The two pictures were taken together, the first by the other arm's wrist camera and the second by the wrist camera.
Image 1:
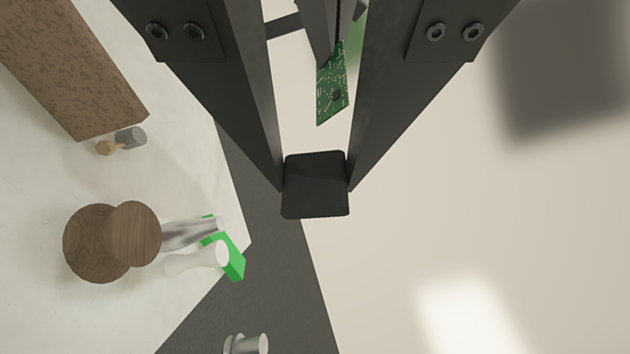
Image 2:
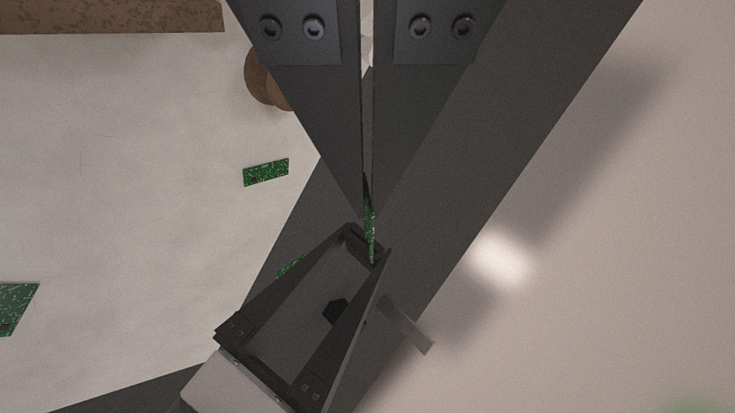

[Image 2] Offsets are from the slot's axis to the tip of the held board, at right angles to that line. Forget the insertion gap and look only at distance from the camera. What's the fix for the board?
Move it away from the camera.
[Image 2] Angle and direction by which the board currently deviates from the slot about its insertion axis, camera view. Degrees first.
36° clockwise
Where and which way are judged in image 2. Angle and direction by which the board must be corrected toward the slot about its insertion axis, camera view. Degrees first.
36° counterclockwise
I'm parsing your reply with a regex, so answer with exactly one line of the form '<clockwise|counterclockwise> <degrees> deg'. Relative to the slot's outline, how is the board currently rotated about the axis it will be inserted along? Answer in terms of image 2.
clockwise 36 deg
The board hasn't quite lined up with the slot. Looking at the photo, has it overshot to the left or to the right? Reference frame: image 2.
It has overshot to the right.
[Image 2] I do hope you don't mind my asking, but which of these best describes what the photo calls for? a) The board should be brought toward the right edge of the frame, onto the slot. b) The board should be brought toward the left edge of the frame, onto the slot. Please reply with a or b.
b
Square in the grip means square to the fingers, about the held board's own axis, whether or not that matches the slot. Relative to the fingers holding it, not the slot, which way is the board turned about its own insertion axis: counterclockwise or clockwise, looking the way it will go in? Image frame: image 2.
Counterclockwise
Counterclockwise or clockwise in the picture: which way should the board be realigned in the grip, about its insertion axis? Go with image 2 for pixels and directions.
clockwise
